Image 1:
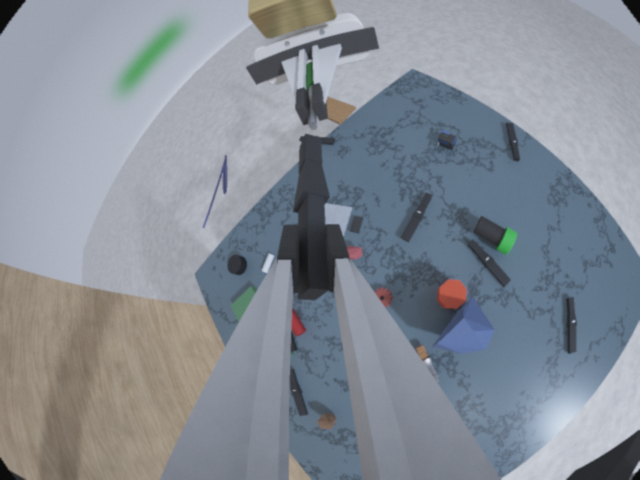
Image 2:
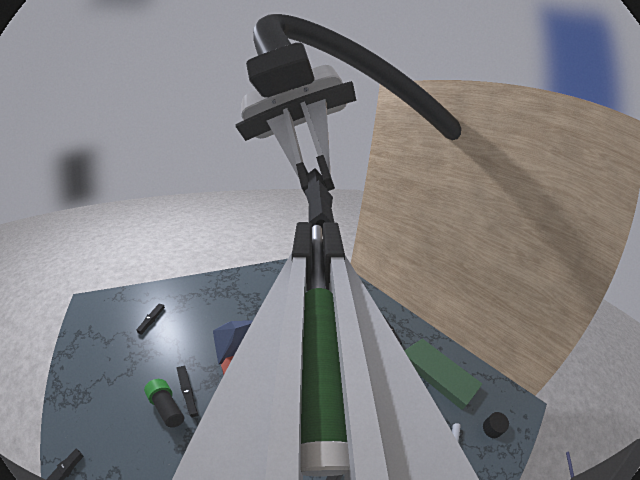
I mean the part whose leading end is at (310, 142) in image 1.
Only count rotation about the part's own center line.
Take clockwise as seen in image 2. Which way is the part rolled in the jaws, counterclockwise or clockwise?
Counterclockwise
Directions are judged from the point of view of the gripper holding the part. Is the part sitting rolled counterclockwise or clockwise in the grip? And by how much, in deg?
Clockwise, 19 degrees
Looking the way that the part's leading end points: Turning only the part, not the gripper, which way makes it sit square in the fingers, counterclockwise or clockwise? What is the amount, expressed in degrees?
Counterclockwise, 19 degrees
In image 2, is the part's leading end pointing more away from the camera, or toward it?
Toward
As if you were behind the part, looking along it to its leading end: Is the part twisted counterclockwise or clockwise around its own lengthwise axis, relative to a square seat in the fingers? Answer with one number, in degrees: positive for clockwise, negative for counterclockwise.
19
